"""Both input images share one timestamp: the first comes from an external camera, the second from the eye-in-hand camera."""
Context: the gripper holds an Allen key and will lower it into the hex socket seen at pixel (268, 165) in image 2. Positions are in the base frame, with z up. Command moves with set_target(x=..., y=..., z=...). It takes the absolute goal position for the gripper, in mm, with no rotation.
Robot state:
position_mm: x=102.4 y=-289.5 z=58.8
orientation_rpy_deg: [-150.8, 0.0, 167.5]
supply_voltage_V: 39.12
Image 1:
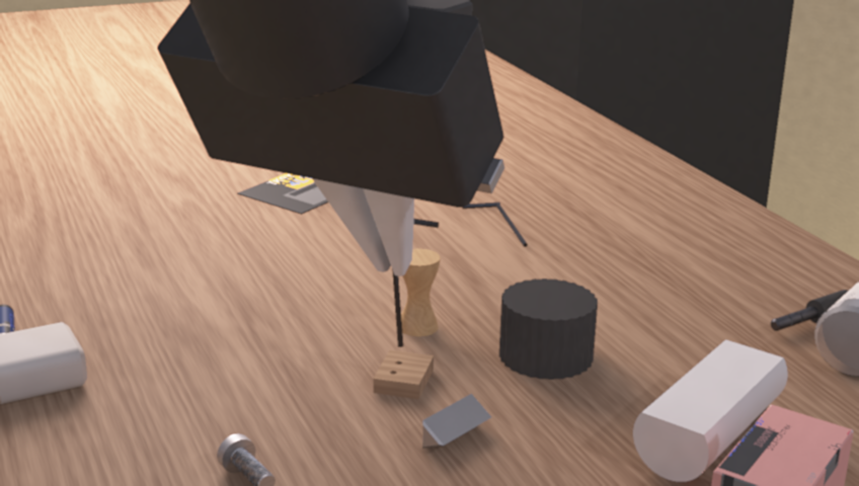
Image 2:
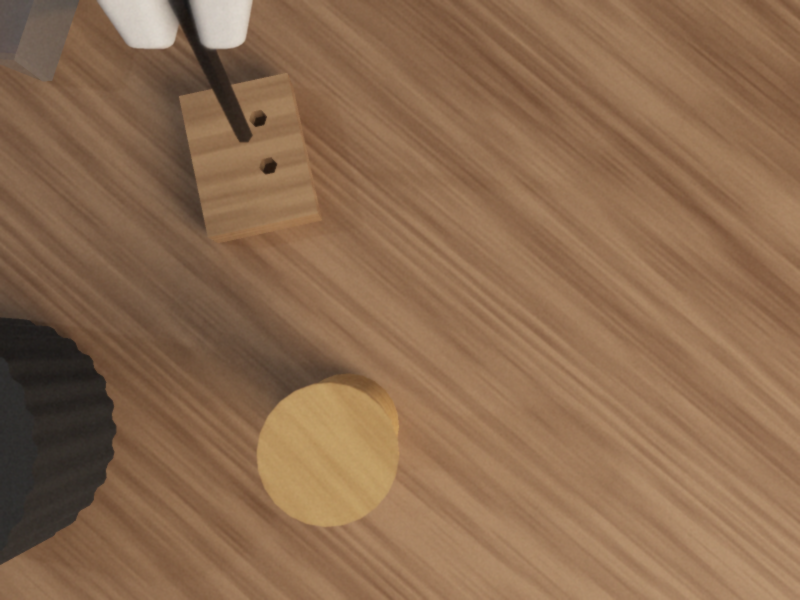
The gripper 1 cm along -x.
set_target(x=92.4, y=-289.5, z=58.8)

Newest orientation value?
[-150.8, 0.0, 167.5]
